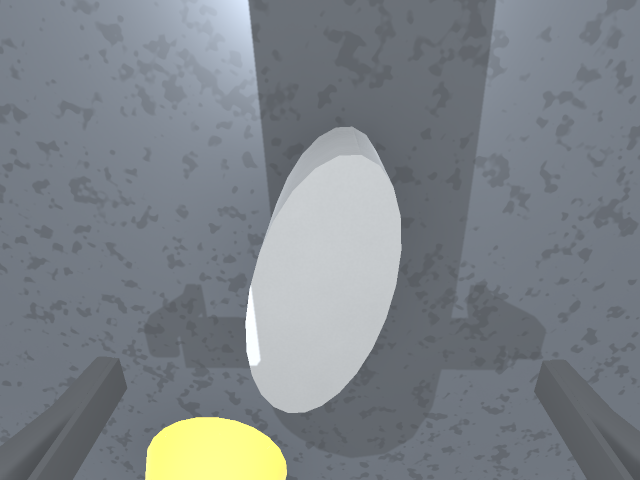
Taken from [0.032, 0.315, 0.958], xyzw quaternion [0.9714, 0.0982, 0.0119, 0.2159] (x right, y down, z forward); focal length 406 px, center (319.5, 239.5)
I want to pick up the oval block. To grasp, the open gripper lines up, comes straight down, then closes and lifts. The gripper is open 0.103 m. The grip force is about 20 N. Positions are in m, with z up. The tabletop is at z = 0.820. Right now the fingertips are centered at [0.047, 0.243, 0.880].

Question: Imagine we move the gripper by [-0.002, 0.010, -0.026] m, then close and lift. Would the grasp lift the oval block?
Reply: Yes.
